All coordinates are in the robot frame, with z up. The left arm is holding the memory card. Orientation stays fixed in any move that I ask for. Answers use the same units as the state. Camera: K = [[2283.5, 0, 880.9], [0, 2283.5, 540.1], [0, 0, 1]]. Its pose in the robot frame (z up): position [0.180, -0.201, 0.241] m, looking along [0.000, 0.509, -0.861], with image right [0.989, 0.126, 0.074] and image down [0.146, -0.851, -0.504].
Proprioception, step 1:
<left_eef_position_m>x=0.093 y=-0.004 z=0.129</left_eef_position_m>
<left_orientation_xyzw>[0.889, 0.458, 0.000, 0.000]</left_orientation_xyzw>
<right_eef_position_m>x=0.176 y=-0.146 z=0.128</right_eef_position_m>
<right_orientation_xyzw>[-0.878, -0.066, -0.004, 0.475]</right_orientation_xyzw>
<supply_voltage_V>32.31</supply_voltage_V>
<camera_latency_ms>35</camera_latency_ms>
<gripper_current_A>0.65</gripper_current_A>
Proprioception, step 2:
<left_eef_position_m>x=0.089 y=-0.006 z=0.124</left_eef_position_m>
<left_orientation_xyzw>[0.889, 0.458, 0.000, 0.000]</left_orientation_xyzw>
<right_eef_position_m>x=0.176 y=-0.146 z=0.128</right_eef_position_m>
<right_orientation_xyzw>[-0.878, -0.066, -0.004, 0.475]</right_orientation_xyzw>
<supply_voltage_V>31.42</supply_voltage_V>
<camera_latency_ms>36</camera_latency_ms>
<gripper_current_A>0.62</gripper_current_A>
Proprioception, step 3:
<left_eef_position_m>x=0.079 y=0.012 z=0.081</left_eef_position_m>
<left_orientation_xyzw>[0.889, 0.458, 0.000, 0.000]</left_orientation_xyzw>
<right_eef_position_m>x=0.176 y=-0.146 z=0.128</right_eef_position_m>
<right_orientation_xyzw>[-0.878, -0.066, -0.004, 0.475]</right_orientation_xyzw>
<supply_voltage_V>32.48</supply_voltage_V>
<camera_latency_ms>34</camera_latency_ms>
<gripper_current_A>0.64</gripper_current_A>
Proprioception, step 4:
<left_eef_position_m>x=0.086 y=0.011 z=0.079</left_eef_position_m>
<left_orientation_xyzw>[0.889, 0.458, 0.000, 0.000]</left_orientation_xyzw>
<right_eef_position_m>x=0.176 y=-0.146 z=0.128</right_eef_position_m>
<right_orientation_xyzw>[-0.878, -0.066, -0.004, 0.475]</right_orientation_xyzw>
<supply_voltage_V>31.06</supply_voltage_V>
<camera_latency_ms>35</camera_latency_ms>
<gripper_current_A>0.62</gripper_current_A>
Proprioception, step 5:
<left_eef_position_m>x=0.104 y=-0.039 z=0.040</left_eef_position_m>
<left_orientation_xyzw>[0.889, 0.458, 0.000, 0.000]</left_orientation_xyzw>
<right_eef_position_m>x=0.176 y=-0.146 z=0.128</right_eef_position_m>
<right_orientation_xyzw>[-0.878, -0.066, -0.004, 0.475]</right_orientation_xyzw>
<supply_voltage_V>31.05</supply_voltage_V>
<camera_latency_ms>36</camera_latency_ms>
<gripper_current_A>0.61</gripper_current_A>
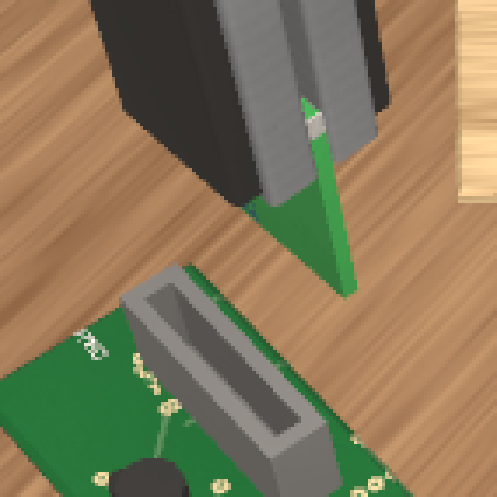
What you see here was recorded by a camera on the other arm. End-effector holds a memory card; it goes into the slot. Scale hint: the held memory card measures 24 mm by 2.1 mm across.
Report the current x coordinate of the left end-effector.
0.104 m
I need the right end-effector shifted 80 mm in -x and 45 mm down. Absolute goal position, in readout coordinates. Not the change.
x=0.096 y=-0.146 z=0.083
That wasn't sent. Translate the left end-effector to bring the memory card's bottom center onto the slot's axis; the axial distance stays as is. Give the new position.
x=0.101 y=-0.057 z=0.040
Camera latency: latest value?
36 ms
